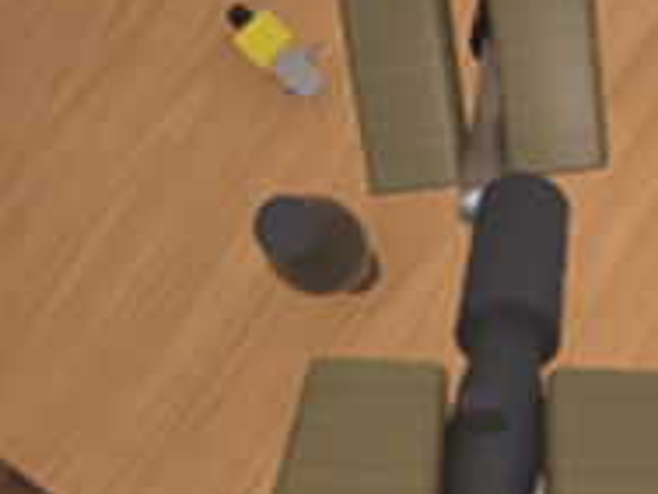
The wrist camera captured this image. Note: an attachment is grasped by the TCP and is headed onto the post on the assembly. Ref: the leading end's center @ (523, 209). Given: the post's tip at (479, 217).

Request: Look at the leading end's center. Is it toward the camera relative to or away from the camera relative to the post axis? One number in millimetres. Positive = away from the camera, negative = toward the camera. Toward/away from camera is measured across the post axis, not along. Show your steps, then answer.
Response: Leading end at (523, 209), post at (479, 217)
Gap along the axis ≈ 0.6 mm
Pushed straight on, it lands at (523, 206)
Its miss has a component of 15.5 px toward the camera
Scale that way ≈ 6.64 px/mm
Offset = 15.5 / 6.64 = 2.3 mm
Answer: -2.3
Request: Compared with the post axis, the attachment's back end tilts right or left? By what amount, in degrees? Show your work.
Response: Leading end at (523, 209)
30 mm back along its center line: (500, 392)
If it were straight, that would be at (512, 377)
The difference has a component of 10.2 px left
At about 9.8 px/mm, that's 10.2 / 9.8 = 1.0 mm
Its back end leans asin(1.0 / 30) = 2° that way, so its leading end points right
Answer: 2° left
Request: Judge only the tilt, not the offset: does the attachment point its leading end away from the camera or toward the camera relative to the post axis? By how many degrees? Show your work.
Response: Leading end at (523, 209)
30 mm back along its center line: (500, 392)
If it were straight, that would be at (512, 377)
The difference has a component of 17.0 px away from the camera
At about 6.91 px/mm, that's 17.0 / 6.91 = 2.5 mm
Its back end leans asin(2.5 / 30) = 5° that way, so its leading end points toward the camera
Answer: 5° toward
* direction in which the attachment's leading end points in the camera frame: [0.10, -0.75, 0.65]
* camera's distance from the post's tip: 11.3 cm
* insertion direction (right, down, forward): [0.05, -0.70, 0.71]
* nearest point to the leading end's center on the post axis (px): (478, 220)
